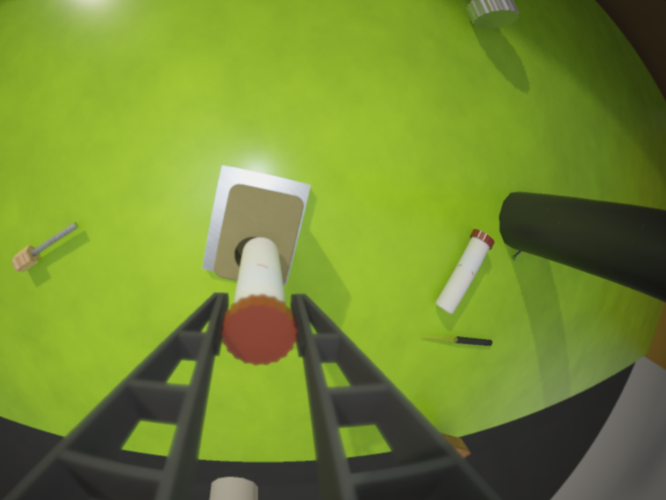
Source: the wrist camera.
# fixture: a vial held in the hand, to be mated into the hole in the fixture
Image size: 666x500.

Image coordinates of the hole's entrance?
x=252, y=254

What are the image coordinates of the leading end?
x=260, y=254

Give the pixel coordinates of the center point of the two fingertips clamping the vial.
x=259, y=299

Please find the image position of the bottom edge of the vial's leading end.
x=260, y=268

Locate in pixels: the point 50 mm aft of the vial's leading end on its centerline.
x=259, y=303

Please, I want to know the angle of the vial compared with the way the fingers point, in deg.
0 degrees

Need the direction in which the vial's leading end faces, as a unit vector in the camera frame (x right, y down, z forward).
[0.01, -0.40, 0.92]

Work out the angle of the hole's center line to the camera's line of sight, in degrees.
12 degrees

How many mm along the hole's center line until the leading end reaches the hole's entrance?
Can't tell exactly from nearly end-on: about 1 to 18 mm. A look from the side would help.

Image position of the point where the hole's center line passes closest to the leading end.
x=252, y=256

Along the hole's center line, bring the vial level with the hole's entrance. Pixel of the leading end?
x=260, y=252

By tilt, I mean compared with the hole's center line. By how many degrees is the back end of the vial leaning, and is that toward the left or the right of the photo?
3°, toward the left.

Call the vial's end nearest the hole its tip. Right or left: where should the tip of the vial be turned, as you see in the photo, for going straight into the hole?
left

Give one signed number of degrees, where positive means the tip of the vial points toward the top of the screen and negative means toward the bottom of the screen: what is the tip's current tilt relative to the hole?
8

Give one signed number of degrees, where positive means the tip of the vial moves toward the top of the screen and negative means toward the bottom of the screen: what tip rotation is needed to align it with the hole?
-8
